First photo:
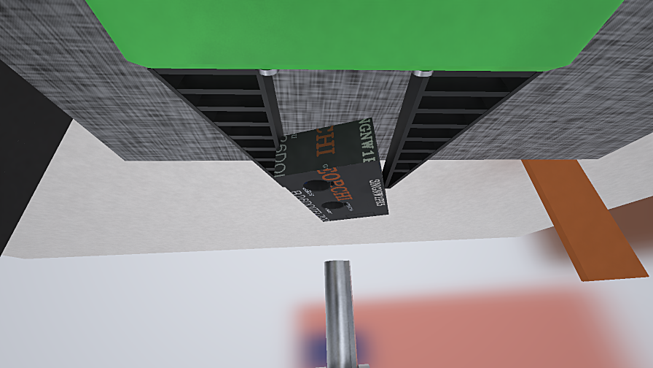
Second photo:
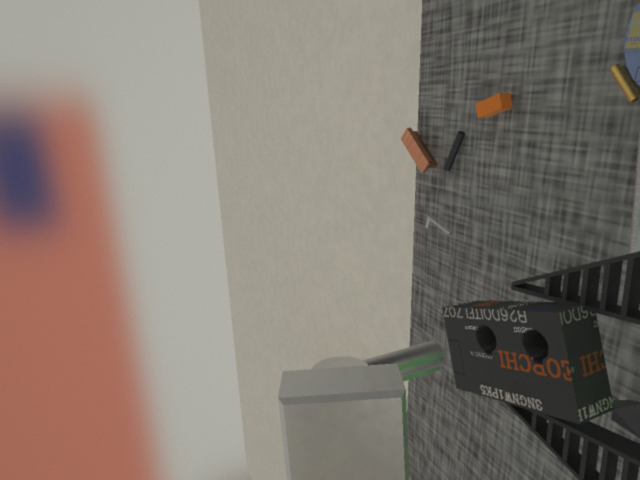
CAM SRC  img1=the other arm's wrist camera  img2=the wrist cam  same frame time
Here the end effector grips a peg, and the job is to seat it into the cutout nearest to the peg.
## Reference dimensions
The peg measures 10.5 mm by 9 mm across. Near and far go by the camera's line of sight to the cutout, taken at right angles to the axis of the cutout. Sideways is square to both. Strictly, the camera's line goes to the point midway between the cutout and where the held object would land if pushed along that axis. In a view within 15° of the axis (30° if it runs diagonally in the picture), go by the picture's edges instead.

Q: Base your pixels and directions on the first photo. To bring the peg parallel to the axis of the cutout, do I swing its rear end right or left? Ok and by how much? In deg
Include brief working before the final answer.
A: Leading end at (335, 261)
30 mm back along its center line: (339, 350)
If it were straight, that would be at (338, 351)
The difference has a component of 0.5 px right
At about 2.83 px/mm, that's 0.5 / 2.83 = 0.2 mm
Its rear end leans asin(0.2 / 30) = 0° that way
Answer: 0°
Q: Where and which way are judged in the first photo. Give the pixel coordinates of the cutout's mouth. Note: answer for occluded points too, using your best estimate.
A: (332, 205)
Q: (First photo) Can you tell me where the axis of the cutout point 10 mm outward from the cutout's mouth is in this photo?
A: (333, 227)
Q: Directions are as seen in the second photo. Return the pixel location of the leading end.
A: (435, 353)
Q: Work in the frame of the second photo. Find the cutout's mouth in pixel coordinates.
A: (485, 338)
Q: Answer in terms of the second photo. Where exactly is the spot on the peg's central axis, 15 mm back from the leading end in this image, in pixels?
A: (401, 363)
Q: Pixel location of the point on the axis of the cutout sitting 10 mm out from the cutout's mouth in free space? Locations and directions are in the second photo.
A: (465, 344)
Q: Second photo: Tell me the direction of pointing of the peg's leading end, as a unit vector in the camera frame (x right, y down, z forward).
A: [0.91, -0.13, 0.40]
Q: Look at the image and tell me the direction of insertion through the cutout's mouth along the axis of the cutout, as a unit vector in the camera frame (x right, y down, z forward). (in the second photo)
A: [0.90, -0.13, 0.41]
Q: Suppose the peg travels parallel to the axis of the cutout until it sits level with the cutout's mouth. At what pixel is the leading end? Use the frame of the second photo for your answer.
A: (485, 338)
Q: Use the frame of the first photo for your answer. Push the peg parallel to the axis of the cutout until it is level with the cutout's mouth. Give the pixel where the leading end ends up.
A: (332, 205)
